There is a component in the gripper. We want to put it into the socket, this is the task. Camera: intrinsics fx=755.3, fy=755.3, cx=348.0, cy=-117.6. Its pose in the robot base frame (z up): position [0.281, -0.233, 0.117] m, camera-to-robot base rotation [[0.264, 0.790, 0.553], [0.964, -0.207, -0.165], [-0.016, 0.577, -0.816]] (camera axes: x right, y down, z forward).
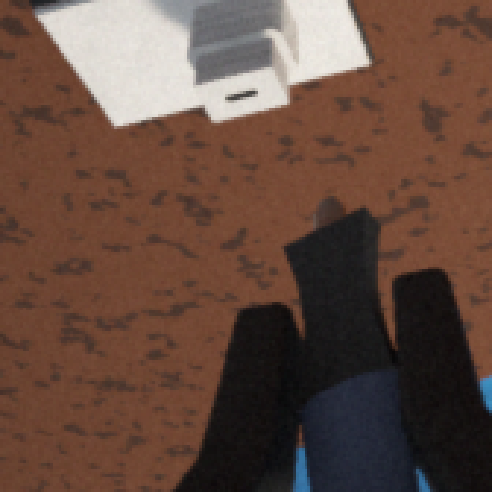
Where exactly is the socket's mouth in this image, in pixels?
[241, 95]
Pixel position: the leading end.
[327, 199]
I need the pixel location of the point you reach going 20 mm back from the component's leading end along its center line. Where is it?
[342, 318]
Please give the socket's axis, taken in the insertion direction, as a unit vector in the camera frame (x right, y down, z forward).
[-0.07, -0.56, 0.83]
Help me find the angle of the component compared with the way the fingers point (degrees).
11
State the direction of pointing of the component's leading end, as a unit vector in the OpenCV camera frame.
[-0.13, -0.44, 0.89]
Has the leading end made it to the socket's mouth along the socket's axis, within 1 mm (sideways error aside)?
No
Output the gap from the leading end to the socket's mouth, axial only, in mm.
25
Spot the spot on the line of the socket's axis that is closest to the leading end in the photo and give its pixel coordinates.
[234, 217]
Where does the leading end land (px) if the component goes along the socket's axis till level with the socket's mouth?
[320, 79]
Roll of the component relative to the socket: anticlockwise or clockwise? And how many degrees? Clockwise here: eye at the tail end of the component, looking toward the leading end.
Hard to tell from this view: probably between 5 degrees clockwise and 29 degrees anticlockwise. A closer look or another angle would help.
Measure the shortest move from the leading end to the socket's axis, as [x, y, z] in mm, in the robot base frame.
[-0.9, -15.3, 1.4]
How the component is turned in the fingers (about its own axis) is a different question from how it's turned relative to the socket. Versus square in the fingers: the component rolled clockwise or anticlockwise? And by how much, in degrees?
Unclear from this view: probably between 13 degrees clockwise and 20 degrees anticlockwise. I'd look again from closer, or from another side.
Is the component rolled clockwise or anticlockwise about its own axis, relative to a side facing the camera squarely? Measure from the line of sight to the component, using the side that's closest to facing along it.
Anticlockwise
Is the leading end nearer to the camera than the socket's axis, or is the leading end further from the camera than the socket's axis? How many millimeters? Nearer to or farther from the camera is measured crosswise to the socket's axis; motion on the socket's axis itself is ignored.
4 mm nearer
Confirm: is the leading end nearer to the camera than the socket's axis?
Yes
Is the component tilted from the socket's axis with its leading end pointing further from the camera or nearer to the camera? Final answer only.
Further
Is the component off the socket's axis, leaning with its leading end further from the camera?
Yes
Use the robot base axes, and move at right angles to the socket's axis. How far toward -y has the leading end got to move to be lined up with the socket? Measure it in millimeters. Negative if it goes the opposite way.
15
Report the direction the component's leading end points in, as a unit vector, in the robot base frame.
[0.11, -0.18, -0.98]
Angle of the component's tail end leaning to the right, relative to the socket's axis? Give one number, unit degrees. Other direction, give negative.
3
